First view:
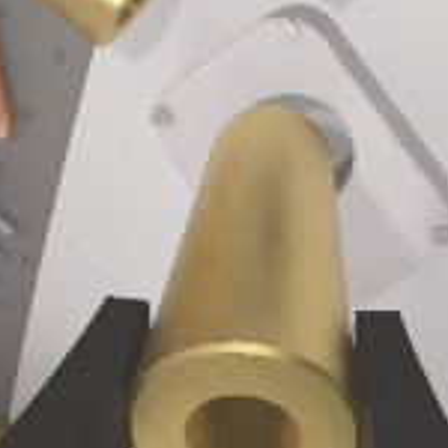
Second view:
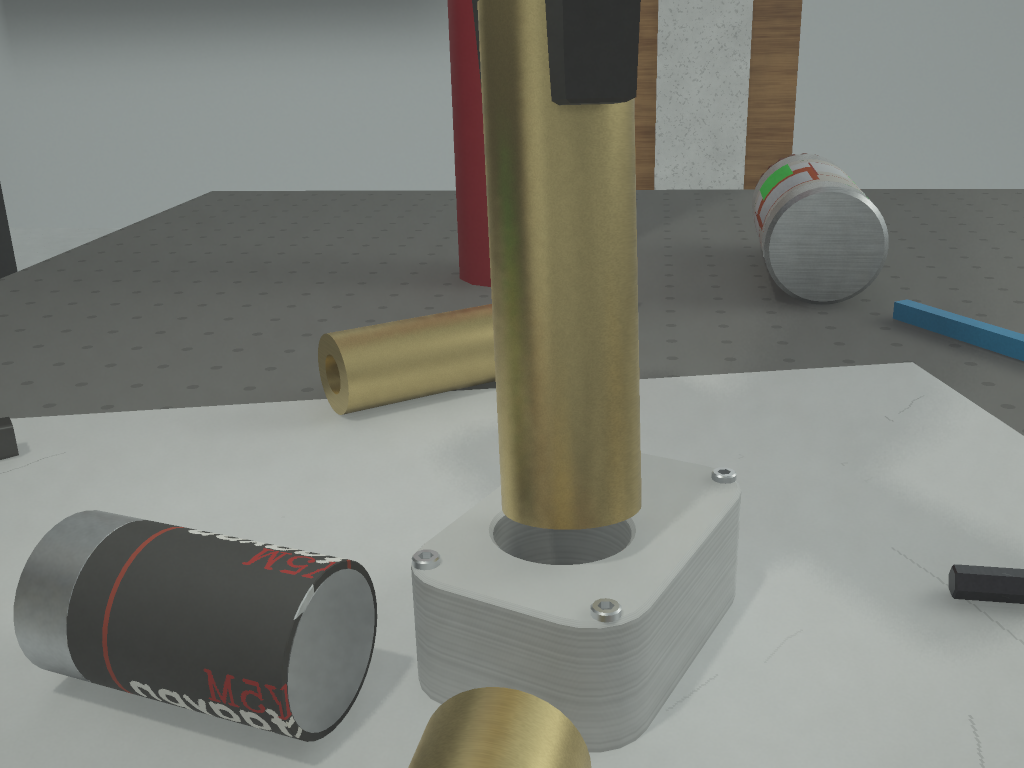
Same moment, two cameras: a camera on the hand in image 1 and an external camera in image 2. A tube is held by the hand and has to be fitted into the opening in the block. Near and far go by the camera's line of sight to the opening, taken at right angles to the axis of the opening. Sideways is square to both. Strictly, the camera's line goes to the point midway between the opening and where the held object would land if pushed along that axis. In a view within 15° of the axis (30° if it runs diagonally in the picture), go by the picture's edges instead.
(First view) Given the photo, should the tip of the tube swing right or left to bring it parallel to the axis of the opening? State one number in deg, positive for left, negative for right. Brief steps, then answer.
Tip at (271, 162)
50 mm back along its center line: (260, 264)
If it were straight, that would be at (220, 253)
The difference has a component of 40.3 px right
At about 6.04 px/mm, that's 40.3 / 6.04 = 6.7 mm
Its back end leans asin(6.7 / 50) = 8° that way, so its tip points left
Final answer: -8
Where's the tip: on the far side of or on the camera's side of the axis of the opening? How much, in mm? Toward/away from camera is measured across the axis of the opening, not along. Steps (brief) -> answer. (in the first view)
The first view: tip at (271, 162), opening at (293, 153)
The second view: tip at (571, 505), opening at (562, 528)
Let g be the gap along the axis, d the offset away from the first view's camera, and s the offset to the right in the first view
s ≈ -3.7 mm
In the first view it looks 4.0 mm out along the axis: 0.34 g + 0.94 d + 0.03 s = 4.0
In the second view it looks 4.5 mm out along the axis: 0.88 g + 0.01 d + 0.47 s = 4.5
Solving: g = 7.1 mm, d = 1.8 mm
Final answer: 1.8 mm to the far side
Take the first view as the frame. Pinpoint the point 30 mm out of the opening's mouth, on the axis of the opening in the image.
(272, 198)
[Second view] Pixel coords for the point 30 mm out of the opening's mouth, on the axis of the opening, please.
(560, 389)
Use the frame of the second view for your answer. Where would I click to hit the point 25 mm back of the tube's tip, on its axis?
(567, 381)
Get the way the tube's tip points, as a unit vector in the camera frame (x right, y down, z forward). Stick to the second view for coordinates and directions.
[0.04, 0.98, 0.21]
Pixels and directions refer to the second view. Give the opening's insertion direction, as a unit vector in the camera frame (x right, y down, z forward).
[0.02, 0.94, 0.34]
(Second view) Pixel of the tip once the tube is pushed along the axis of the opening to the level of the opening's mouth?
(571, 536)
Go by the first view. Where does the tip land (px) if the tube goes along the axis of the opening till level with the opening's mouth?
(276, 152)
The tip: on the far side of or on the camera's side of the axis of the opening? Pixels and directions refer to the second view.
Camera's side
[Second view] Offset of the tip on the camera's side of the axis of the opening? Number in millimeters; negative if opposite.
+3.6
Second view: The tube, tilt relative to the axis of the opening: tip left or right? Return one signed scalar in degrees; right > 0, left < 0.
+1
